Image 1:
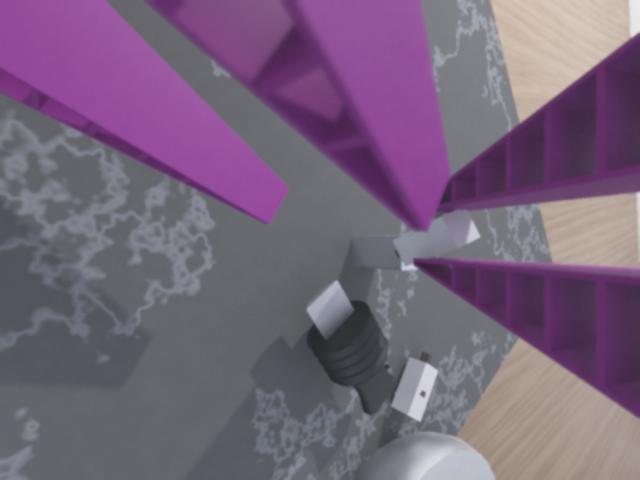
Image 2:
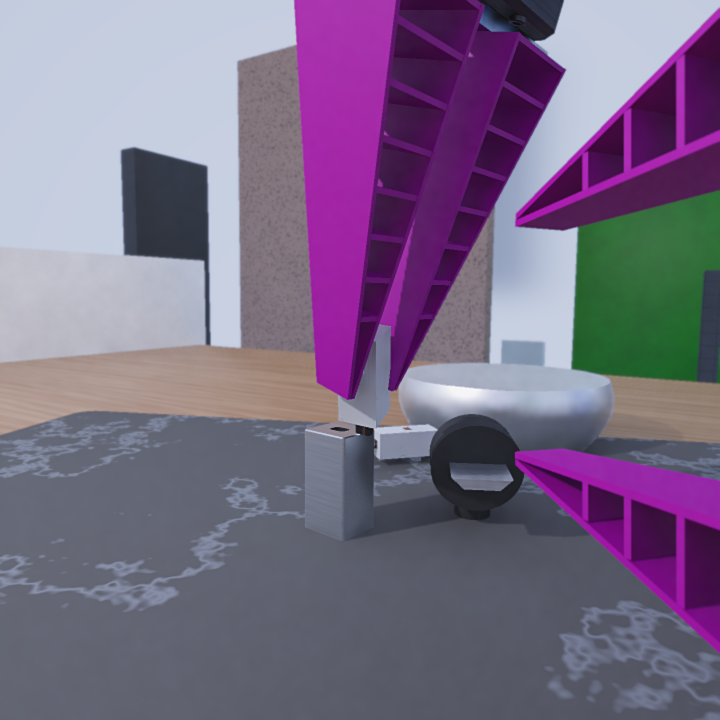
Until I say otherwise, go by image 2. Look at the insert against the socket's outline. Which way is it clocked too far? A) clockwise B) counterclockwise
B

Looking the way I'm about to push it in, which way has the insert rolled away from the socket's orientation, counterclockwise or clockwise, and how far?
Counterclockwise, 18°.

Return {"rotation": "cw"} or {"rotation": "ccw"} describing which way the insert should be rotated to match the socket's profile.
{"rotation": "cw"}

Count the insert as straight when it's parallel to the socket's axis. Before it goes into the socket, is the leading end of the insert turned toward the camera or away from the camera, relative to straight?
away

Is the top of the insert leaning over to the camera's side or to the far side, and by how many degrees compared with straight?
To the camera's side, 20 degrees.

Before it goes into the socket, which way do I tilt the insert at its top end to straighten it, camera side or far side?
Far side

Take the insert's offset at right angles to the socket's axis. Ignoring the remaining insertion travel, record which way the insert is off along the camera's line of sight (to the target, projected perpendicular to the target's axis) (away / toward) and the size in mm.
Toward, 8 mm

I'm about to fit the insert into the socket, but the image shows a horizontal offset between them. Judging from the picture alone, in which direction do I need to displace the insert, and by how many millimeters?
Left, 9 mm.

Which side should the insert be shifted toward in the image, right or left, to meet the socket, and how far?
Left, 9 mm

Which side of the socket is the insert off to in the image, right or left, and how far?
Right, 9 mm

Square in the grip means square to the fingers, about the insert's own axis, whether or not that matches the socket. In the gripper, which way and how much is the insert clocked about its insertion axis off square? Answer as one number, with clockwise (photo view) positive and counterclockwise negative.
-19°

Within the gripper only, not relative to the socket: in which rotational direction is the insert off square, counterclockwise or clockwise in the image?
Counterclockwise

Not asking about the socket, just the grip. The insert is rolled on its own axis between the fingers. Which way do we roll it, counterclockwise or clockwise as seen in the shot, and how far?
Clockwise, 19°
